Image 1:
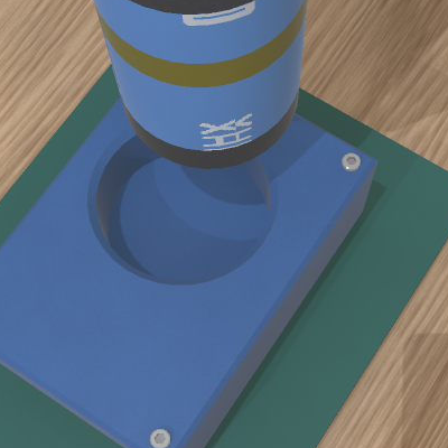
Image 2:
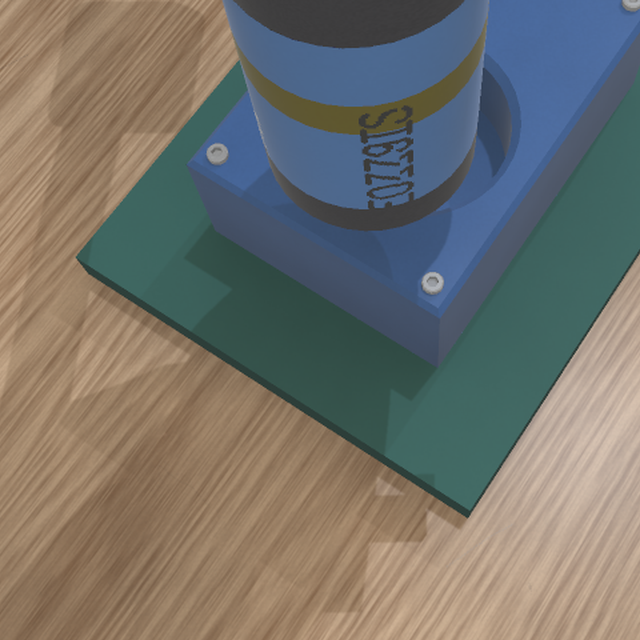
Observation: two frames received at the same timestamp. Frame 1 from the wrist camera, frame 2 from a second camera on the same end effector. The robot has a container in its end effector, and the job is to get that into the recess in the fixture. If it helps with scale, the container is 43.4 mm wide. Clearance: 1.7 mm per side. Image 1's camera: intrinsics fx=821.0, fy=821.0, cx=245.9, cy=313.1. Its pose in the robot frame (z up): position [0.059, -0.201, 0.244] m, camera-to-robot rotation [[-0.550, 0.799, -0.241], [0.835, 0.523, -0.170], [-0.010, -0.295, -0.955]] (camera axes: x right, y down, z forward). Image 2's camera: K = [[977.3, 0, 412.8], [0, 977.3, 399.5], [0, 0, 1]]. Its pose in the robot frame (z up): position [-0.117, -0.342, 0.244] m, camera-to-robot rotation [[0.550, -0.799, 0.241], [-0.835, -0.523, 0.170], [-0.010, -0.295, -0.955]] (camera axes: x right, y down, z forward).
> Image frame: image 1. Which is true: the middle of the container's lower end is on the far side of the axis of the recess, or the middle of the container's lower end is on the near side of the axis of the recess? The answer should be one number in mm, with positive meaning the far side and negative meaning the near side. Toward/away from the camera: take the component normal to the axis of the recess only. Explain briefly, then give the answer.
Image 1: leading end at [211, 93], recess at [182, 195]
Image 2: leading end at [371, 141], recess at [412, 120]
Let g be the gap along the axis, d the offset away from image 1's camera, and s the offset to the right in image 1
s ≈ 10.8 mm
In image 1 it looks 23.1 mm out along the axis: 0.44 g + 0.9 d - 0.05 s = 23.1
In image 2 it looks -4.1 mm out along the axis: 0.55 g - 0.83 d - 0.1 s = -4.1
Solving: g = 19.7 mm, d = 16.7 mm
Answer: 16.7
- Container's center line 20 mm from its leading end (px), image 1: [206, 45]
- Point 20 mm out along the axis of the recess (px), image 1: [175, 159]
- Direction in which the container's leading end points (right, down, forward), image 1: [0.01, 0.30, 0.96]
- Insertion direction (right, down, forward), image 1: [0.01, 0.30, 0.96]
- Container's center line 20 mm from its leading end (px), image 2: [366, 83]
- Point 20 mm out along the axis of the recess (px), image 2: [411, 66]
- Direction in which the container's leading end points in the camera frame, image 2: [0.01, 0.30, 0.96]
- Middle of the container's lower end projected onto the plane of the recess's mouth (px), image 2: [375, 189]
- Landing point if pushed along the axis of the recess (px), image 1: [214, 134]

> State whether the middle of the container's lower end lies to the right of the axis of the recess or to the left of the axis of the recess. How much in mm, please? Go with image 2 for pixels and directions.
Left, 9.3 mm
